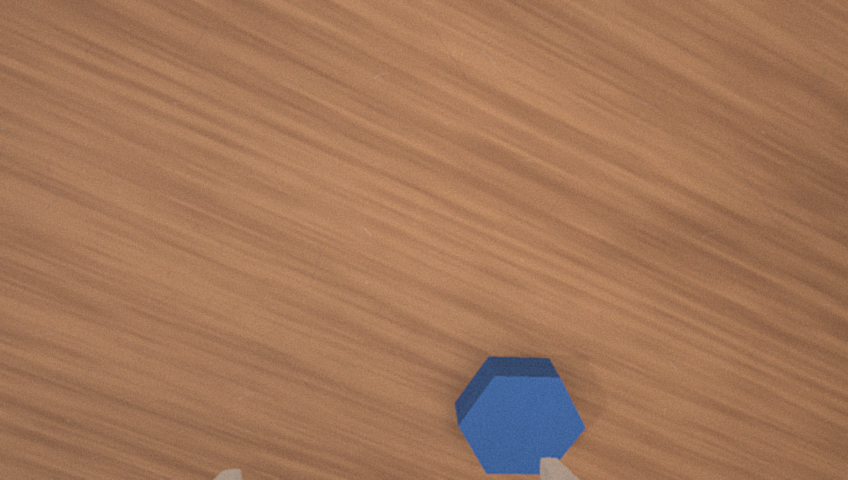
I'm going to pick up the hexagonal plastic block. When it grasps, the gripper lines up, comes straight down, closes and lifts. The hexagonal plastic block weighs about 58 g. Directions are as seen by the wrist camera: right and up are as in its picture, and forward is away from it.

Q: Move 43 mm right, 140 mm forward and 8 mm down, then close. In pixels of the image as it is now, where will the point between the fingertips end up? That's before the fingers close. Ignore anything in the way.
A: [488, 366]

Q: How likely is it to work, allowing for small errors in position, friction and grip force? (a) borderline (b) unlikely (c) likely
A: b

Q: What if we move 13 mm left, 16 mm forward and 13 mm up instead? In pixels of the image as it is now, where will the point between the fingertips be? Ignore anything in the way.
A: [349, 402]

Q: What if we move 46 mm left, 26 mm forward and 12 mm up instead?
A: [250, 393]

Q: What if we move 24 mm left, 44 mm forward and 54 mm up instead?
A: [329, 257]

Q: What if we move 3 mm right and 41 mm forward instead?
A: [408, 415]
